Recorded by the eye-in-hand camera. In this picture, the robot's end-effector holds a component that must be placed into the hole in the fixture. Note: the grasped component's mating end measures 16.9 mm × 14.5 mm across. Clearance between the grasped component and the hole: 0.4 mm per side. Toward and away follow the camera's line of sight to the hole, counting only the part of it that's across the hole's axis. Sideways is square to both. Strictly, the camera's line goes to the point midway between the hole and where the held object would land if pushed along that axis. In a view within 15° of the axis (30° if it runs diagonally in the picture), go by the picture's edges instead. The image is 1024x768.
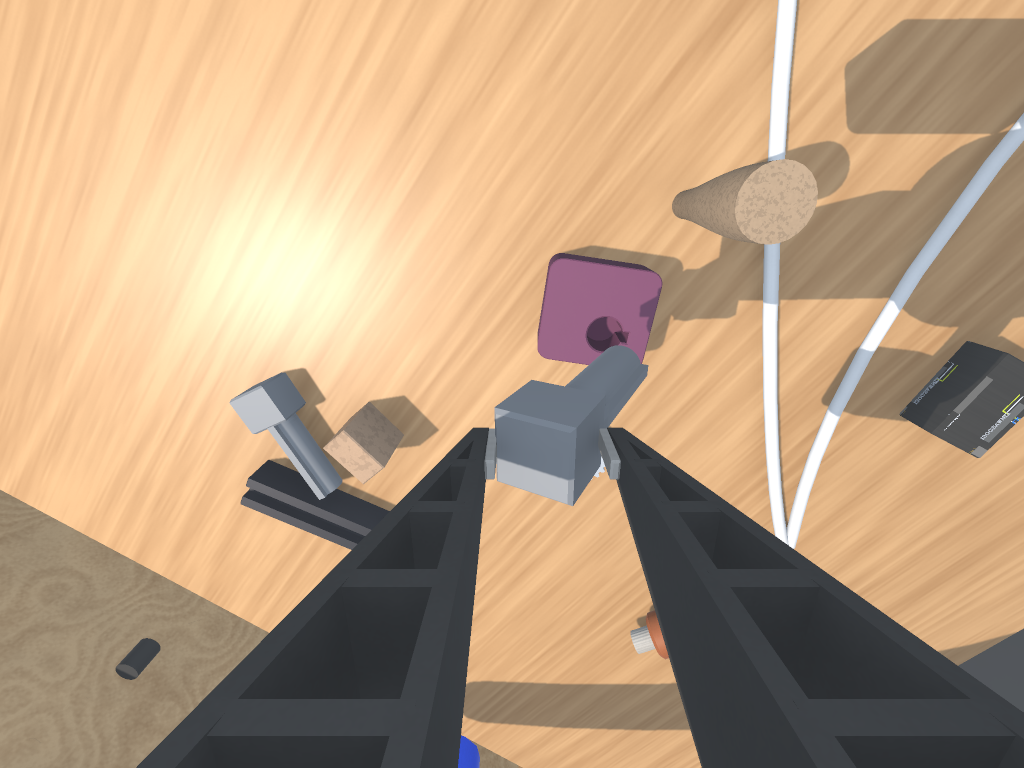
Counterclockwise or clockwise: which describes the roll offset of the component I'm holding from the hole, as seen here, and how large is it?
Counterclockwise, 8°.
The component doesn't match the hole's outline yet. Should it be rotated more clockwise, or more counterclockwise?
It should be rotated more clockwise.
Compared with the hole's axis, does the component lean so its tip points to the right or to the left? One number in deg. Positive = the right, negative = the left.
24
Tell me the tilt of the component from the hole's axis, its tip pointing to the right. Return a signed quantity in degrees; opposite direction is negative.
24
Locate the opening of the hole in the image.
(605, 334)
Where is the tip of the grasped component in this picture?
(620, 365)
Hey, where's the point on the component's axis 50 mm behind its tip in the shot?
(560, 428)
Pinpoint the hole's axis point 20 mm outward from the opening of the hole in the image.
(611, 348)
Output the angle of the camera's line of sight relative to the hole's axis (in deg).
17 deg
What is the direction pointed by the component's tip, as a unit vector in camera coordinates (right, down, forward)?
[0.49, -0.35, 0.80]
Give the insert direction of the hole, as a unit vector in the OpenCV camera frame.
[0.05, -0.36, 0.93]
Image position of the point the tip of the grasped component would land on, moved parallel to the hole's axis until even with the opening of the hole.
(604, 334)
